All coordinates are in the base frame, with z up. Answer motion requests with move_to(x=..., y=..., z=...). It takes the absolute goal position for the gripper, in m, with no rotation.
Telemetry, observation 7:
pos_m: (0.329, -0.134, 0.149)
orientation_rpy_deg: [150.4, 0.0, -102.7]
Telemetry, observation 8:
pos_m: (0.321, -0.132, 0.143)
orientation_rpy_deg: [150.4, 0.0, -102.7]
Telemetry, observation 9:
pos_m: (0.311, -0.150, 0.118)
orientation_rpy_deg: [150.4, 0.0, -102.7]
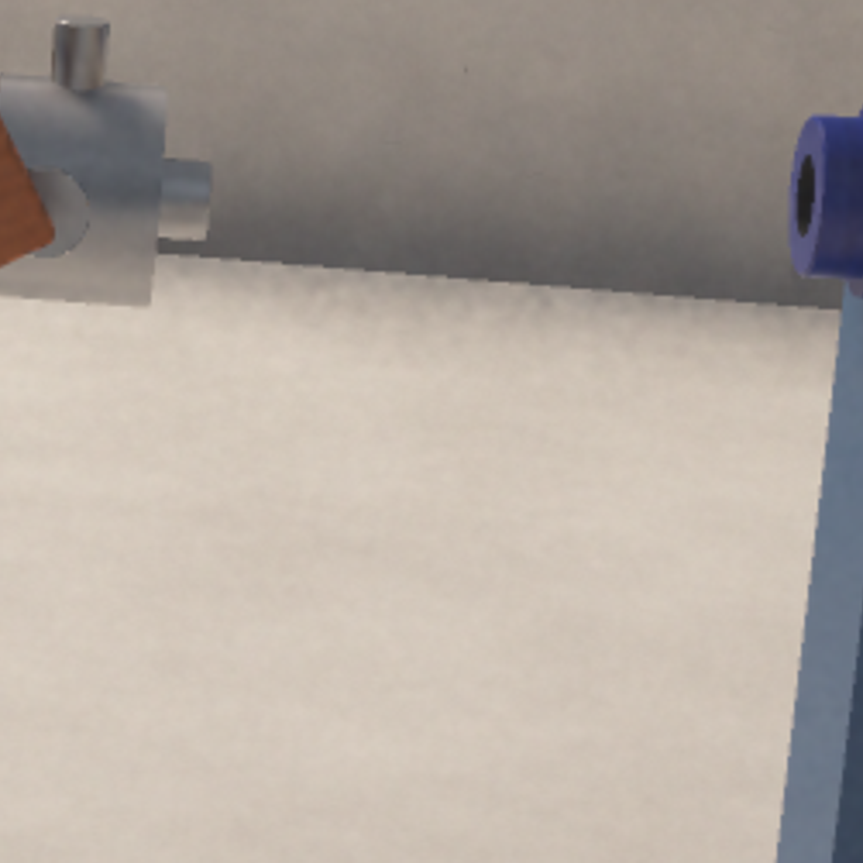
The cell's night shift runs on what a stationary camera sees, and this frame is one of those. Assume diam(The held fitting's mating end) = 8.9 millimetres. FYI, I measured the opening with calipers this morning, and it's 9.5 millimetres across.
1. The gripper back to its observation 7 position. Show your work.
Now at (0.311, -0.150, 0.118)
Move by (0.018, 0.016, 0.031)
x: 0.311 + 0.018 = 0.329
y: -0.150 + 0.016 = -0.134
z: 0.118 + 0.031 = 0.149
Final answer: move_to(x=0.329, y=-0.134, z=0.149)
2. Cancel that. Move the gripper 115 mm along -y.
move_to(x=0.311, y=-0.265, z=0.118)
